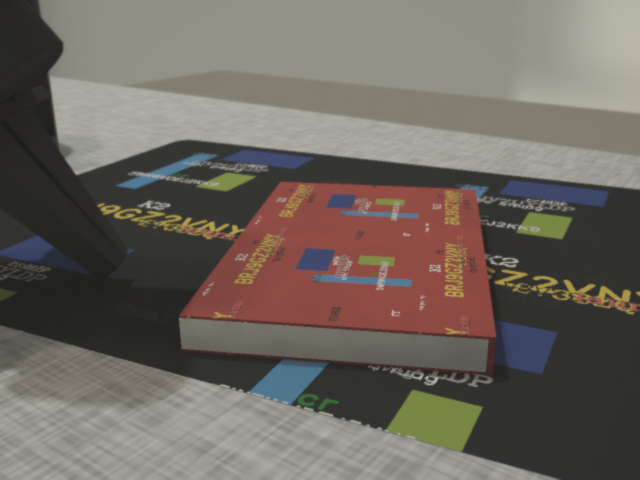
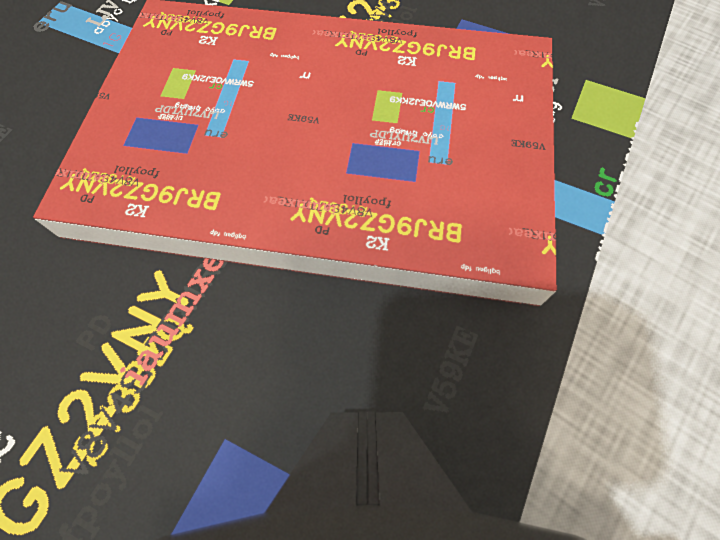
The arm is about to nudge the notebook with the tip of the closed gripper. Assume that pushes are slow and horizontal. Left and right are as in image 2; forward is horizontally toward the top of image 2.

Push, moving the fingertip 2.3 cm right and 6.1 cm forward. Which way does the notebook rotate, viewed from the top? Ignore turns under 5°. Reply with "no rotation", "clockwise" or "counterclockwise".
counterclockwise

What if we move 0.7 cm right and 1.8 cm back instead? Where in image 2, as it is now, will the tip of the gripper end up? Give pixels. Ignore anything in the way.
(397, 508)

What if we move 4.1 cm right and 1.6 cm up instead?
(563, 418)

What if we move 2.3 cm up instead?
(366, 415)

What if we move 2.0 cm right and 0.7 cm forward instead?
(444, 395)
